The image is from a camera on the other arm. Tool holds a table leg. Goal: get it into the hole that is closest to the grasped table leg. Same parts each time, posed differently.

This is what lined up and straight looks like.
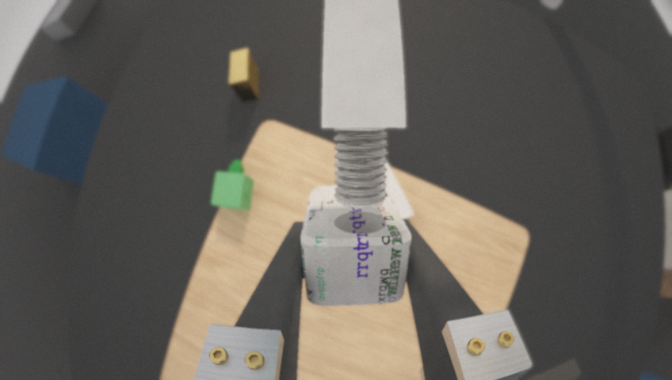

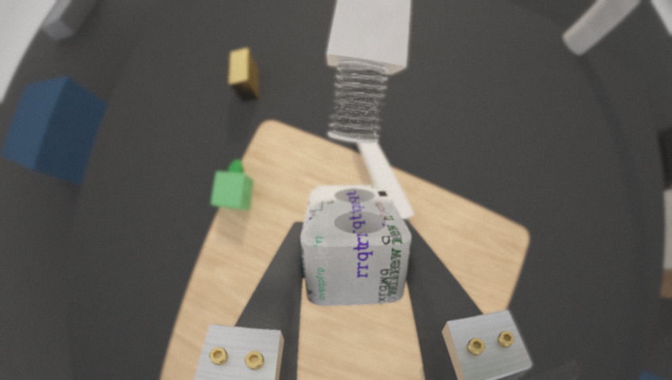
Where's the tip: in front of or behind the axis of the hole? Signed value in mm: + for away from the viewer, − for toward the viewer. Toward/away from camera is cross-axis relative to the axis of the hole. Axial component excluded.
+4.6

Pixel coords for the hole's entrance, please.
[360, 221]

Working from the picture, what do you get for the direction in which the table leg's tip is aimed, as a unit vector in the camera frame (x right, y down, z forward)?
[-0.13, 0.94, 0.31]

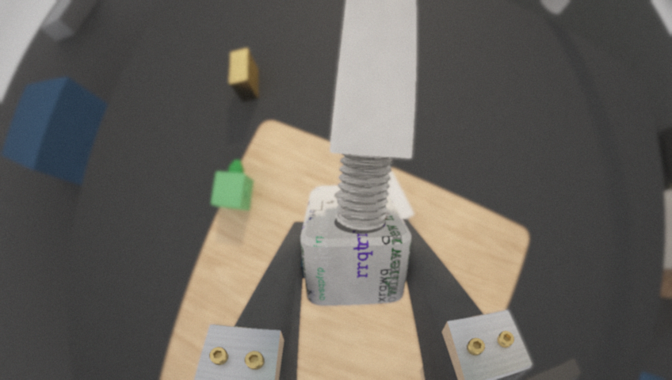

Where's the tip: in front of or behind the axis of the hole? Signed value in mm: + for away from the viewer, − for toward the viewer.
+0.2

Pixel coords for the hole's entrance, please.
[360, 221]

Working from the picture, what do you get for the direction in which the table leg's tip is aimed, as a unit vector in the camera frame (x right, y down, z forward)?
[-0.06, 0.94, 0.34]
